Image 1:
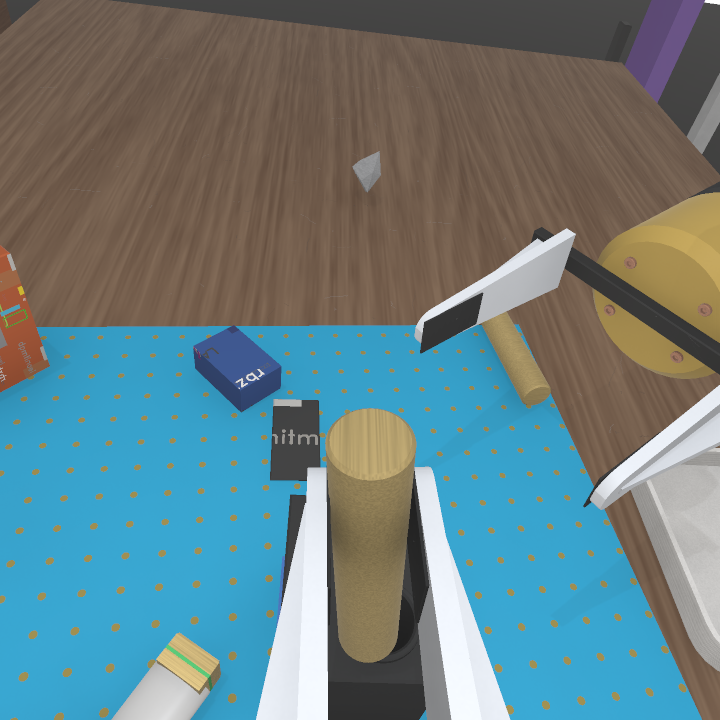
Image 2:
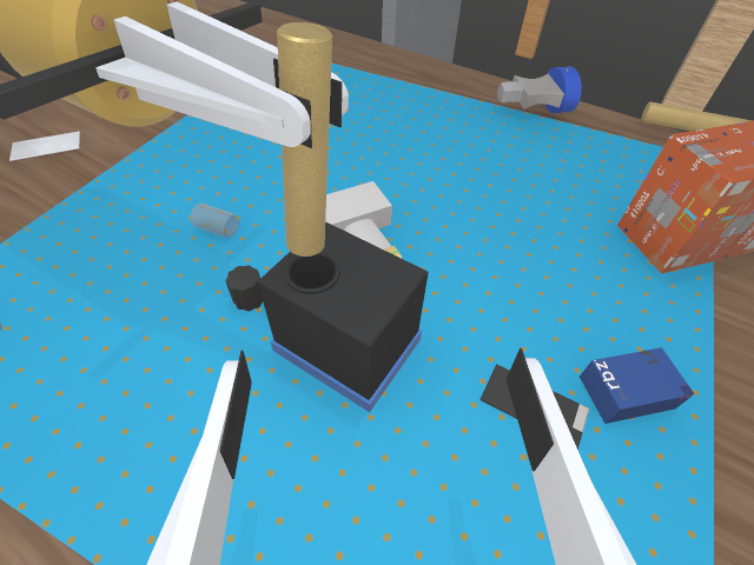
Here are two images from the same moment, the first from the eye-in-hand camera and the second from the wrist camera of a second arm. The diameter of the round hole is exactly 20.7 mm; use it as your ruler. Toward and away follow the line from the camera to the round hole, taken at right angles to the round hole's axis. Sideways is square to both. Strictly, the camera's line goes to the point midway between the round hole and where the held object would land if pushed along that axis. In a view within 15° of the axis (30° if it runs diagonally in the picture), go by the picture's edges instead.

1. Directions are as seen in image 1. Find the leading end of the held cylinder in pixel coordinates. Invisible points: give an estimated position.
[367, 632]
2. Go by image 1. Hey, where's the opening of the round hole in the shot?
[381, 617]
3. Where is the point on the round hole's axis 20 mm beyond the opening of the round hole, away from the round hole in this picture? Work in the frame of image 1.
[391, 589]
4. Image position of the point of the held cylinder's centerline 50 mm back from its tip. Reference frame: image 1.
[369, 545]
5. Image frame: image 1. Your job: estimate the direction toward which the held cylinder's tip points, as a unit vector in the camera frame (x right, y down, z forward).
[0.00, 0.72, 0.69]
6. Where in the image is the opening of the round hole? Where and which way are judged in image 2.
[312, 269]
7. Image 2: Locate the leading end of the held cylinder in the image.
[305, 244]
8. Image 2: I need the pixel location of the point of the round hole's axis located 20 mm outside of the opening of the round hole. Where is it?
[308, 238]
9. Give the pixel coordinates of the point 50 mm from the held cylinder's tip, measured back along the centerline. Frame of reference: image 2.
[305, 144]
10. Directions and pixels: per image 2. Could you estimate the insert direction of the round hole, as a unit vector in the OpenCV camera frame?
[-0.02, 0.64, 0.77]
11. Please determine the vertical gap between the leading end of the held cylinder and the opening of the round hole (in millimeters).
7.3 mm
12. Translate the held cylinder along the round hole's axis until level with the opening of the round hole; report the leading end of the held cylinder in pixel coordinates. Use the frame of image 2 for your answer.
[307, 255]
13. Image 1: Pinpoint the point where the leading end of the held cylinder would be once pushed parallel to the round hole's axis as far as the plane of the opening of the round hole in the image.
[364, 641]
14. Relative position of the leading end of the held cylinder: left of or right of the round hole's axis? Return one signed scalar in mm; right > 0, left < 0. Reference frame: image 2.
-1.5
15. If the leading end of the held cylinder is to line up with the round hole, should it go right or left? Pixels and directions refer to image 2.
Right
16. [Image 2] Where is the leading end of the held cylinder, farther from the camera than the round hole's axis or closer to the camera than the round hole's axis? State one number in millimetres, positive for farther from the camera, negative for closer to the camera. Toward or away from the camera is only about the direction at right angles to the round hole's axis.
9.0
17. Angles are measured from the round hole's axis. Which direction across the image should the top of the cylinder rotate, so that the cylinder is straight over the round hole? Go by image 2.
Left
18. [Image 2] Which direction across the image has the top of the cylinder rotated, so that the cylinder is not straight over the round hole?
Right
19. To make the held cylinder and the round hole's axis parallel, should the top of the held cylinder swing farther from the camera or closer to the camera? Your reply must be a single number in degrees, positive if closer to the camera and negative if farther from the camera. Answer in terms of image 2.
4
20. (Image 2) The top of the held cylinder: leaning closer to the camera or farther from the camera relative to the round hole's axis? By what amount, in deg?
Farther, 4°
